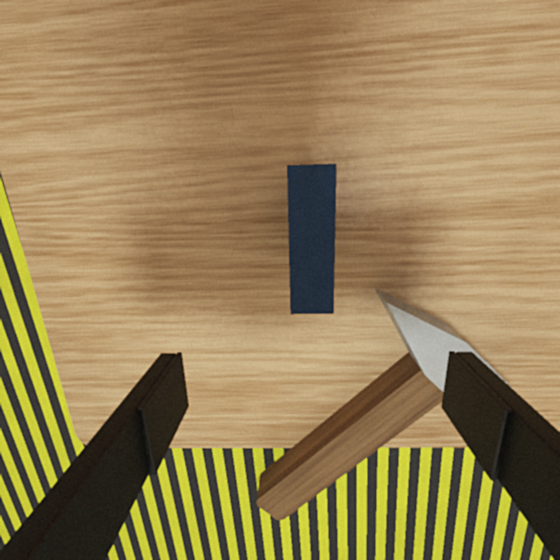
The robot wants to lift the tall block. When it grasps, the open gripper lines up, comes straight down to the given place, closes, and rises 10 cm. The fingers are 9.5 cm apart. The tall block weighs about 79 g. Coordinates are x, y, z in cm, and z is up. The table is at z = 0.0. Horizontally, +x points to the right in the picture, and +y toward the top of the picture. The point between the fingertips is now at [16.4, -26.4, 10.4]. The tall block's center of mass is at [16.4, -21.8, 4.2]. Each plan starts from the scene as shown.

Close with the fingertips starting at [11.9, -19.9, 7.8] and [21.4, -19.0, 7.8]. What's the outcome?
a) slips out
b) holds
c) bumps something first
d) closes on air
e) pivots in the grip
b

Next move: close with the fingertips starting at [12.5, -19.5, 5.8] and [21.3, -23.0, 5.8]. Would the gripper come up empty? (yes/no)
no

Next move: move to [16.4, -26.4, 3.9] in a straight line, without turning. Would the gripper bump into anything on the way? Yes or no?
No

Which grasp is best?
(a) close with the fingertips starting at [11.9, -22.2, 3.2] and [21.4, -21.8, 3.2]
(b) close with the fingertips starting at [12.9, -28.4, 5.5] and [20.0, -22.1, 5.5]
(a)

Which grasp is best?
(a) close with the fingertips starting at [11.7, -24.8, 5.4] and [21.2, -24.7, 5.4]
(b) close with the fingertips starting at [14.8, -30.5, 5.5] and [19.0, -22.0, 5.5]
(a)

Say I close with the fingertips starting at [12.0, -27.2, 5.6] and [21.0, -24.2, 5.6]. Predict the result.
A finger catches its edge, and pushes it aside.

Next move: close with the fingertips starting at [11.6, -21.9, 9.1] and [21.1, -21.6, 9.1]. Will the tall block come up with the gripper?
No.

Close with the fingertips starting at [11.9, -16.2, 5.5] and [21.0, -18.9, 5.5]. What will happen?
A finger catches its edge, and pushes it aside.

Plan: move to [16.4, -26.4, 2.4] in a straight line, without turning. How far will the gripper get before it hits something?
About 7.3 cm

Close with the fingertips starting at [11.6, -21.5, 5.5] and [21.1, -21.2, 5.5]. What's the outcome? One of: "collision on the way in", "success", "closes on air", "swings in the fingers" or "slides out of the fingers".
success

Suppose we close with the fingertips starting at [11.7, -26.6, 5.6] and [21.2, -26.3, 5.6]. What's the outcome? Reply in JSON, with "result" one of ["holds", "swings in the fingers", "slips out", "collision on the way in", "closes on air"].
{"result": "closes on air"}

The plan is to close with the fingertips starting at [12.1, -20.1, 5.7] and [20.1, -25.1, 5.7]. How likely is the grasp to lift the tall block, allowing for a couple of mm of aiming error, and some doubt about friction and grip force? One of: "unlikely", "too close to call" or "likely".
likely
